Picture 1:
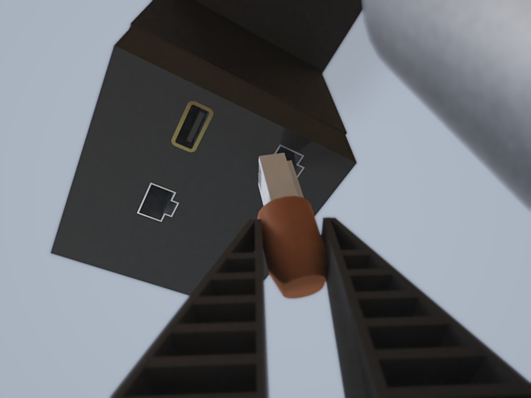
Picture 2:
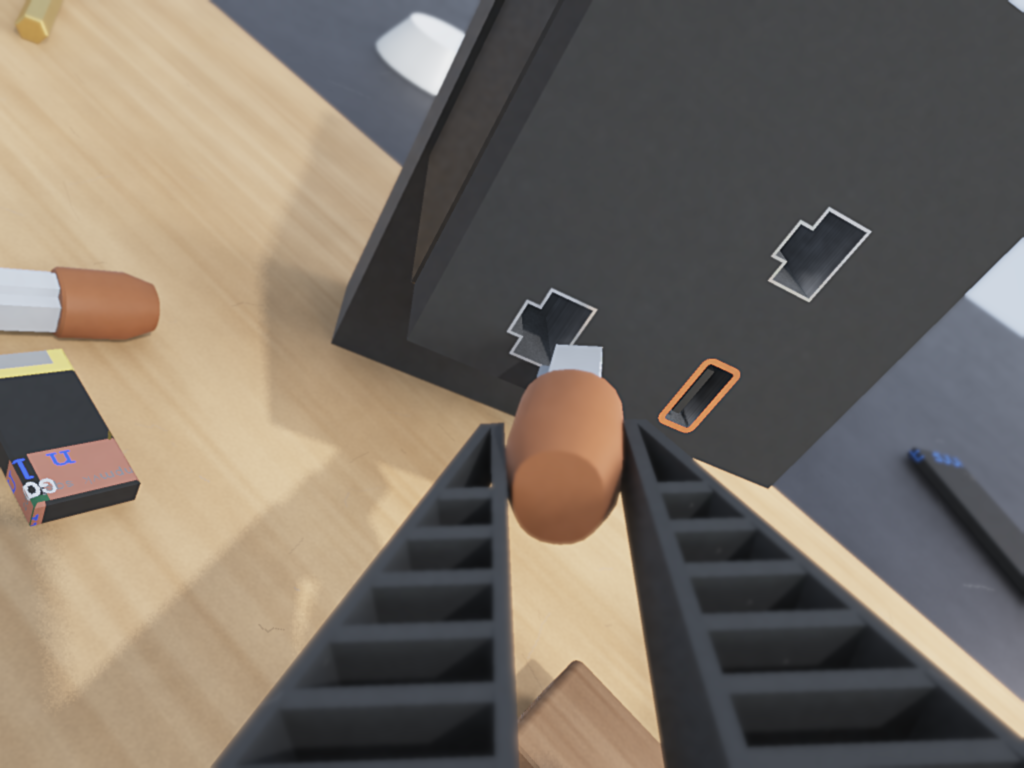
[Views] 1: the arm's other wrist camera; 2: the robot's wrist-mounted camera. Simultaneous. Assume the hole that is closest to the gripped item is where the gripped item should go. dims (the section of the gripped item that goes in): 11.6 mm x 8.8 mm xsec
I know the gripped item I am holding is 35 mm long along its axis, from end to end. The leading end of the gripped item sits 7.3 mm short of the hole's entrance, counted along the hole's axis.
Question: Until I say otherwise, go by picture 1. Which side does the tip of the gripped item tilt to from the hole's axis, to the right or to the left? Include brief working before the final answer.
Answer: Tip at [270, 168]
30 mm back along its center line: [298, 268]
If it were straight, that would be at [276, 247]
The difference has a component of 19.9 px to the right
At about 4.66 px/mm, that's 19.9 / 4.66 = 4.3 mm
Its back end leans asin(4.3 / 30) = 8° that way, so its tip points to the left
=> left
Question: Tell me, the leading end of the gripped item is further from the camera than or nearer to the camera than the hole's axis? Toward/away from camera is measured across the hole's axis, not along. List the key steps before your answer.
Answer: Picture 1: tip at [270, 168], hole at [280, 167]
Picture 2: tip at [577, 382], hole at [552, 331]
Let g be the gap along the axis, d the offset away from picture 1's camera, and s the offset to the right in picture 1
s ≈ -2.9 mm
In picture 1 it looks 0.1 mm out along the axis: 0.54 g + 0.84 d + 0.02 s = 0.1
In picture 2 it looks 7.9 mm out along the axis: 0.55 g - 0.83 d - 0.04 s = 7.9
Solving: g = 7.3 mm, d = -4.5 mm
=> nearer
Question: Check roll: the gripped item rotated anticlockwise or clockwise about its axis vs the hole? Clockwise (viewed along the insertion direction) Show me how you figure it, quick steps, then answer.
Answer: Across its tip, its midline runs from [254, 171] to [286, 166]
Matched to the hole, that would run from [256, 165] to [284, 172]
So it's rolled about 29° anticlockwise
=> anticlockwise
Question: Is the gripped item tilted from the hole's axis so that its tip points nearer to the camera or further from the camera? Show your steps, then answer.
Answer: Tip at [270, 168]
30 mm back along its center line: [298, 268]
If it were straight, that would be at [276, 247]
The difference has a component of 28.7 px further from the camera
At about 3.28 px/mm, that's 28.7 / 3.28 = 8.8 mm
Its back end leans asin(8.8 / 30) = 17° that way, so its tip points nearer to the camera
=> nearer
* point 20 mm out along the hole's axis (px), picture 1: [286, 210]
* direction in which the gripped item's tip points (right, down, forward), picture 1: [-0.20, -0.79, 0.58]
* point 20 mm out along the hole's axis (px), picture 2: [563, 416]
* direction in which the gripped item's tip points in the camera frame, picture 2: [0.14, -0.35, 0.93]
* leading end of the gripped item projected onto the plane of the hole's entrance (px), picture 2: [572, 354]
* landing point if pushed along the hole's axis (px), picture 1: [269, 154]
